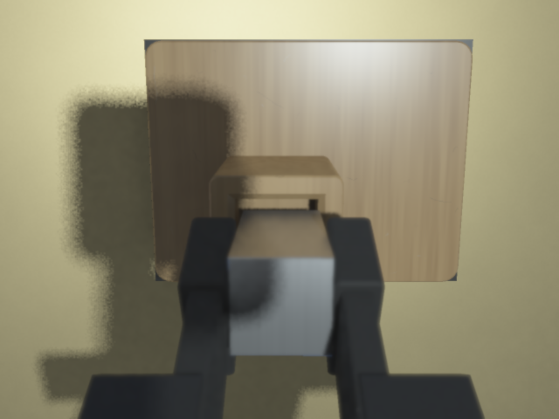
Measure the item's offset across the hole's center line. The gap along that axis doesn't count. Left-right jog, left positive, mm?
1.2 mm
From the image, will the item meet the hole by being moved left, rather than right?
Yes
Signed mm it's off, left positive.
-1.2 mm
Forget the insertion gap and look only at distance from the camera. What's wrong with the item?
Too far from the camera.
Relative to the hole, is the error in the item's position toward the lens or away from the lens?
Away from the lens
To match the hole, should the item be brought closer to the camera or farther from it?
Closer
